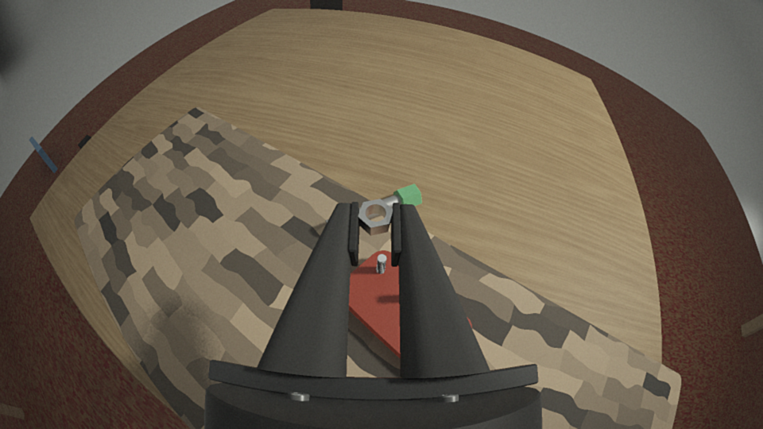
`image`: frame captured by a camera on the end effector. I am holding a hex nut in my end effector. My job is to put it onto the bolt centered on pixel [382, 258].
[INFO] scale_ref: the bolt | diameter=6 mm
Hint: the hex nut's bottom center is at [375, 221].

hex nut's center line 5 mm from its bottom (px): [375, 212]
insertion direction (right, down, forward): [-0.06, 0.56, 0.82]
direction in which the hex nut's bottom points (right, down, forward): [-0.05, 0.57, 0.82]
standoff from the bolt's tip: 88.8 mm
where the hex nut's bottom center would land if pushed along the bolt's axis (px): [370, 303]
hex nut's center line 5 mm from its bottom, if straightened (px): [375, 212]

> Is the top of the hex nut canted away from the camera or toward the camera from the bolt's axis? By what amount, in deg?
Hard to tell from this view: somewhere between 4 deg toward and 29 deg away. I'd look again from closer, or from another side.

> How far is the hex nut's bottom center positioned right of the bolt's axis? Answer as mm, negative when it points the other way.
-4.3

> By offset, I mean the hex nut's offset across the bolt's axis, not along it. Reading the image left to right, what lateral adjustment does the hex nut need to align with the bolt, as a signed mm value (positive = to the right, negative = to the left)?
+4.3 mm

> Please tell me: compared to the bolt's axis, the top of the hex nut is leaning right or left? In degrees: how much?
Hard to tell from this view: probably between 4 deg left and 26 deg right. A closer look or another angle would help.

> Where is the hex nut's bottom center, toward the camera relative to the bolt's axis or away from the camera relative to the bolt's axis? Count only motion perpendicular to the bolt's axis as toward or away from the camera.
toward

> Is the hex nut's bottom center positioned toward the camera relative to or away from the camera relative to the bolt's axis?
toward
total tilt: 0 deg
